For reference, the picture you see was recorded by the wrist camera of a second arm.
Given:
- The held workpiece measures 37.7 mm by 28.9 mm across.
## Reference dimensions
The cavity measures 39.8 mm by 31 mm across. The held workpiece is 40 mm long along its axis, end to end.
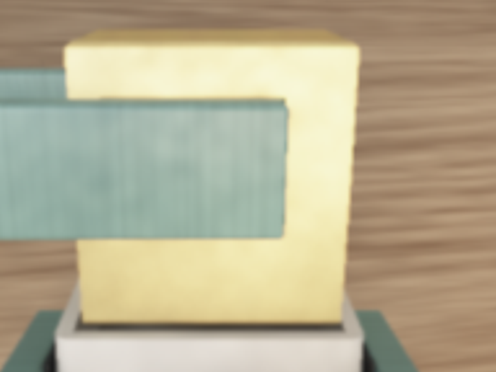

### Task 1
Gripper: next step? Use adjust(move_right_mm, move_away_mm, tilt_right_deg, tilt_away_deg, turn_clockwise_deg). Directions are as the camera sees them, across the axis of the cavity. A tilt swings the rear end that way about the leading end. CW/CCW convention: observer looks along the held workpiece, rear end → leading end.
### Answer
adjust(-0.3, -0.2, 0, 0, 0)
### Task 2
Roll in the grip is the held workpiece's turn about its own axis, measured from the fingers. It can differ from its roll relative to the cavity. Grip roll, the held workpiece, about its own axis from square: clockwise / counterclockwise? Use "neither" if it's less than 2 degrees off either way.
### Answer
neither
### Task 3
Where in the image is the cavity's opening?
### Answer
(209, 292)
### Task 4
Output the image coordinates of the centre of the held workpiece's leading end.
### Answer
(211, 290)
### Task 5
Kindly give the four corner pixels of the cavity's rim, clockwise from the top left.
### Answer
(100, 260), (318, 260), (346, 332), (72, 332)
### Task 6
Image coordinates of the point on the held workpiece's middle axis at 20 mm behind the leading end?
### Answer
(211, 170)
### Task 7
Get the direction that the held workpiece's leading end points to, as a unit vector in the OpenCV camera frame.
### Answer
[0.00, 0.94, 0.35]
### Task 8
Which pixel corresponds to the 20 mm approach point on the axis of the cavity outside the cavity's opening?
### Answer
(209, 172)
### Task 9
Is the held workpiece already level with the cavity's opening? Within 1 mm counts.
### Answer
Yes
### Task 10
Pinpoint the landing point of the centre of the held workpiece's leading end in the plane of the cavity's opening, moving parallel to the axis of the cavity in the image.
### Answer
(211, 291)
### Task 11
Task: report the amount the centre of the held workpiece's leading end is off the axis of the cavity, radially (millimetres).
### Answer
0.4
